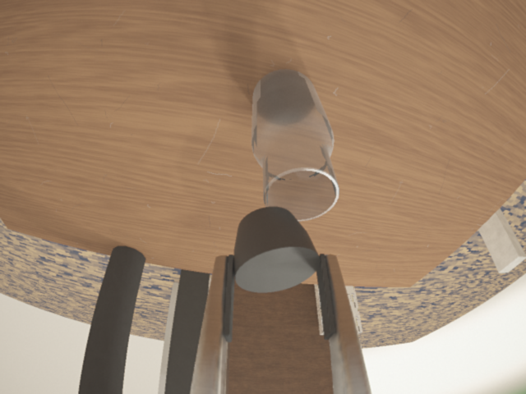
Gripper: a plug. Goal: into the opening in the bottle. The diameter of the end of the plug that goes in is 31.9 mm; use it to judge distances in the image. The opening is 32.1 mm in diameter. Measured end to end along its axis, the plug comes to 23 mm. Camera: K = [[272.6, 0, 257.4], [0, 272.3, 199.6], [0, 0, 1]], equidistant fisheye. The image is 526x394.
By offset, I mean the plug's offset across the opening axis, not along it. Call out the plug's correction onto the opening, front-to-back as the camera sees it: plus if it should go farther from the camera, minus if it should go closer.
-4.5 mm

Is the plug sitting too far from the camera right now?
Yes

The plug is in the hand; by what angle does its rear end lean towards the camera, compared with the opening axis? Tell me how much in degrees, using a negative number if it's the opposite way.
0

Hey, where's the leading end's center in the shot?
(266, 226)

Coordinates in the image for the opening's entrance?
(301, 197)

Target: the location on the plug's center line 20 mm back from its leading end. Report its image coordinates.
(276, 265)

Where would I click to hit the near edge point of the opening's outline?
(301, 170)

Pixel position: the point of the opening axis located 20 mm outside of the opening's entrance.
(307, 233)

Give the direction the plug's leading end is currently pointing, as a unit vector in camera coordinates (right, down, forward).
[-0.18, -0.70, 0.69]

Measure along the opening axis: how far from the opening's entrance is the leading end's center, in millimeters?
11.3 mm

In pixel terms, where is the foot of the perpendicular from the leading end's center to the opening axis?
(304, 216)

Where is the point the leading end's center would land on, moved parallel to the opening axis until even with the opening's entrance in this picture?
(265, 207)
